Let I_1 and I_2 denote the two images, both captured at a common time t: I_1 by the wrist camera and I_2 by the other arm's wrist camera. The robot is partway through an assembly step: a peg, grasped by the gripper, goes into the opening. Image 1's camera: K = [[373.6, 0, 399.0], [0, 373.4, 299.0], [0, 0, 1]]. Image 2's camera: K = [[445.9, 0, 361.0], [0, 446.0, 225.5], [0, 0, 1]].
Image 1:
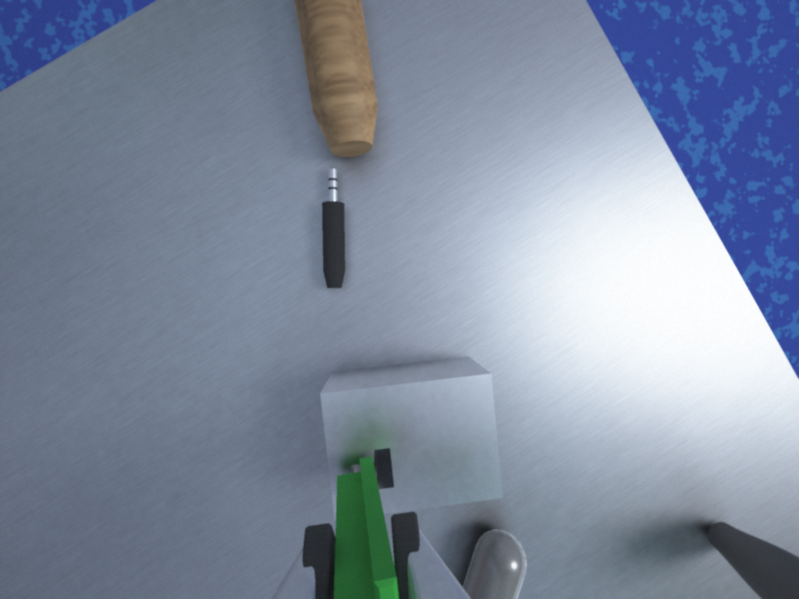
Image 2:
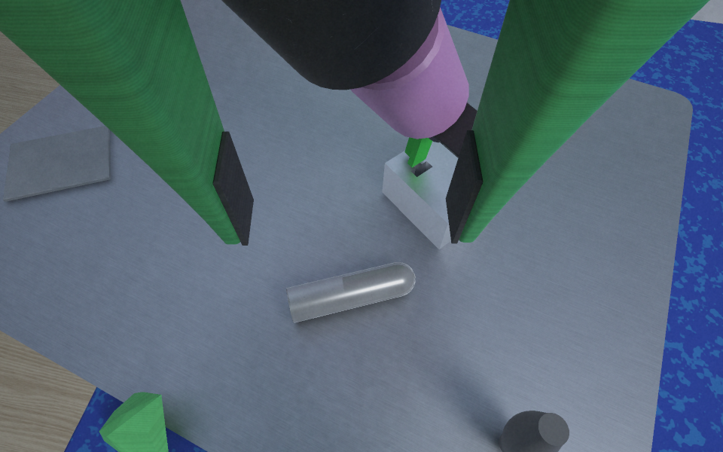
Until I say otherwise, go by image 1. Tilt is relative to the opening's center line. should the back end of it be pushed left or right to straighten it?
left
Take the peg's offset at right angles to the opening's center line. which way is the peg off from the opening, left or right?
left
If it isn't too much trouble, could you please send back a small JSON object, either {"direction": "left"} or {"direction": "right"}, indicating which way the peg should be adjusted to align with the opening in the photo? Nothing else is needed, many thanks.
{"direction": "right"}
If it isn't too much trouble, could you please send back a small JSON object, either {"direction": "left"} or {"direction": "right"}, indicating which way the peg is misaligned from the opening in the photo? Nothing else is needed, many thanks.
{"direction": "left"}
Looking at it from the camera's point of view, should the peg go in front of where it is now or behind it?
front
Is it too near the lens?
No
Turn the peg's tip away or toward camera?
toward
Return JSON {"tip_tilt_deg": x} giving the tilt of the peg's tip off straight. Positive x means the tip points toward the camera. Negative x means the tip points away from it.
{"tip_tilt_deg": -2.9}
